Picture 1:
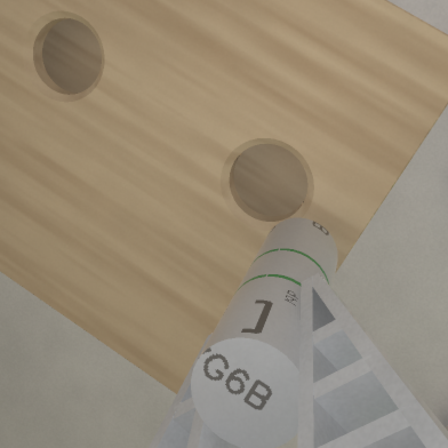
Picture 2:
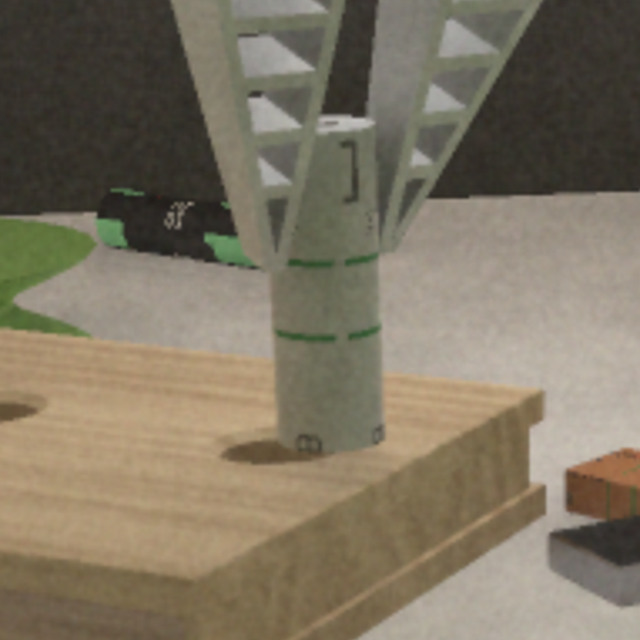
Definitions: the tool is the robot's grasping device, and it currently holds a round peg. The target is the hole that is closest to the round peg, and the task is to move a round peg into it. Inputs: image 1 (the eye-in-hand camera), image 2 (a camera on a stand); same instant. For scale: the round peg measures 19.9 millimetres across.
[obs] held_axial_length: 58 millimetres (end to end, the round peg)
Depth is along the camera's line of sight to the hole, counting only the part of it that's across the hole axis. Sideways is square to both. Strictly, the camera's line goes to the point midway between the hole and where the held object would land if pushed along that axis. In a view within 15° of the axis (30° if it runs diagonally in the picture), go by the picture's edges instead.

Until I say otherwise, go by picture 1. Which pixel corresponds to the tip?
(300,253)
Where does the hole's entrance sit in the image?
(266,185)
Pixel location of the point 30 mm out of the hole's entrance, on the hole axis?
(238,222)
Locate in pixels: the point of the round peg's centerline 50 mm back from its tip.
(258,366)
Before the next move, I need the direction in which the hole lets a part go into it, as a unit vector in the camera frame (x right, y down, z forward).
[0.21, -0.14, 0.97]
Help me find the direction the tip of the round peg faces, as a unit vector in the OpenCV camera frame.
[0.21, -0.14, 0.97]
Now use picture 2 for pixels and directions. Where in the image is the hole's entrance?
(278,444)
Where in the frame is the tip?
(331,437)
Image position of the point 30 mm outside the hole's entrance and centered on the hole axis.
(270,291)
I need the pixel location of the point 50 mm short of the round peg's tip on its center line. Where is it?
(320,167)
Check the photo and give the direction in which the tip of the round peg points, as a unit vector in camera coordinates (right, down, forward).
[0.00, 0.95, 0.31]
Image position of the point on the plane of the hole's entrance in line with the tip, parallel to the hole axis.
(332,467)
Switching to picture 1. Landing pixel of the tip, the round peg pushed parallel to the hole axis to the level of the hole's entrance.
(303,245)
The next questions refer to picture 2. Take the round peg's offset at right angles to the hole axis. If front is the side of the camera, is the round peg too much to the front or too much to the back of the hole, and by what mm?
Too much to the front, 16.9 mm.
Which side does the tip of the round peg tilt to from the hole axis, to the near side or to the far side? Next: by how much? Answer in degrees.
0°
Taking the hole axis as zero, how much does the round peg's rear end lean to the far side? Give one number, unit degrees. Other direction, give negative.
0
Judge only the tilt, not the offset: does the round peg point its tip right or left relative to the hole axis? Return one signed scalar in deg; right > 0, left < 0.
0
